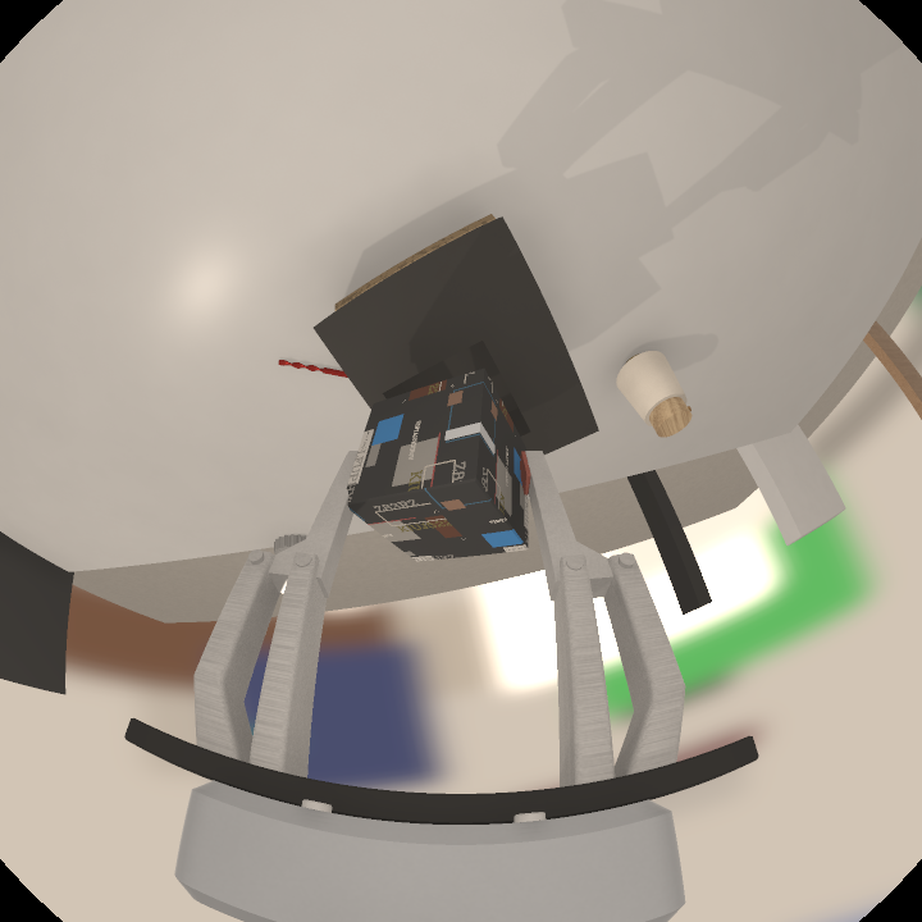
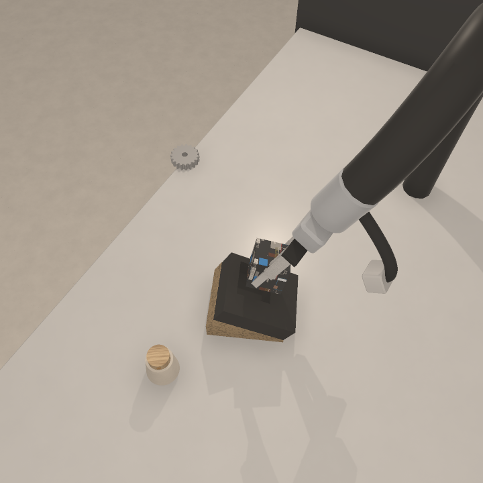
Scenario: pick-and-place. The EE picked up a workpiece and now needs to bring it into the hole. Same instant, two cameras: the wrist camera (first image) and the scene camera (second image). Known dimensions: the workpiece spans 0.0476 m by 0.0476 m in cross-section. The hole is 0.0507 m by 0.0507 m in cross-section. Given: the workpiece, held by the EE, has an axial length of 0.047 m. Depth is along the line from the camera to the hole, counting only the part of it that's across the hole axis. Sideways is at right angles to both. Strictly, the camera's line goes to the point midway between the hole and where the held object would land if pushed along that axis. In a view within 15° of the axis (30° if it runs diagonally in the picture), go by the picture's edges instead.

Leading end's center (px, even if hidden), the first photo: (453,426)
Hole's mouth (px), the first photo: (458,412)
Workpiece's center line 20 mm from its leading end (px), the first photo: (448,465)
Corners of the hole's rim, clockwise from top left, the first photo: (382,393), (482,340), (530,431), (439,473)
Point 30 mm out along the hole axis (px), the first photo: (458,447)
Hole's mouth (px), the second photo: (255,282)
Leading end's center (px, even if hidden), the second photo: (264,277)
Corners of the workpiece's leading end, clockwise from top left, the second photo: (249,261), (281,269), (280,294), (246,286)
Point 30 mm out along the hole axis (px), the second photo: (265,273)
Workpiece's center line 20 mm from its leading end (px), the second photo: (268,267)
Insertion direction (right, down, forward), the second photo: [-0.43, 0.45, 0.78]
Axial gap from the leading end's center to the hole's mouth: 19.4 mm
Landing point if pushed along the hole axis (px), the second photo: (257,283)
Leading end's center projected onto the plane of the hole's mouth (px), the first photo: (454,405)
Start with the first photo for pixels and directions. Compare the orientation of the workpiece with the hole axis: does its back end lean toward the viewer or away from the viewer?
Away
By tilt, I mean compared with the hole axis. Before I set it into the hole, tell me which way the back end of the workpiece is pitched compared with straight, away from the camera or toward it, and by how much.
Away from the camera by 19°
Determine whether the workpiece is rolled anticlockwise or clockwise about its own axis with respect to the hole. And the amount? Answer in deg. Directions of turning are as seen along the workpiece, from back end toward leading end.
4 deg clockwise
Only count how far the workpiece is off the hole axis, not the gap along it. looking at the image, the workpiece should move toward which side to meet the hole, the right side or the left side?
the right side
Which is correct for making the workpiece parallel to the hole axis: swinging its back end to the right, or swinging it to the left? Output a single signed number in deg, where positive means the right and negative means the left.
+5
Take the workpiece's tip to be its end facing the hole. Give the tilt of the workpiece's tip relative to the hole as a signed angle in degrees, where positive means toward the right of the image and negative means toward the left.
+5°
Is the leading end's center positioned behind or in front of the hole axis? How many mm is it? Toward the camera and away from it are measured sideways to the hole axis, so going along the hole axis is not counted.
3.6 mm in front
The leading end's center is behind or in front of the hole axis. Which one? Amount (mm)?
3.6 mm in front
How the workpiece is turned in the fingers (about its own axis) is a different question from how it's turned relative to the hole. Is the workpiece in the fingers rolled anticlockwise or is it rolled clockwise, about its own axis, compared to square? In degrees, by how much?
25 deg anticlockwise
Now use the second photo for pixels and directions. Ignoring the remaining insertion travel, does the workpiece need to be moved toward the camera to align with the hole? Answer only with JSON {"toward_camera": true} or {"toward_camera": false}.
{"toward_camera": true}
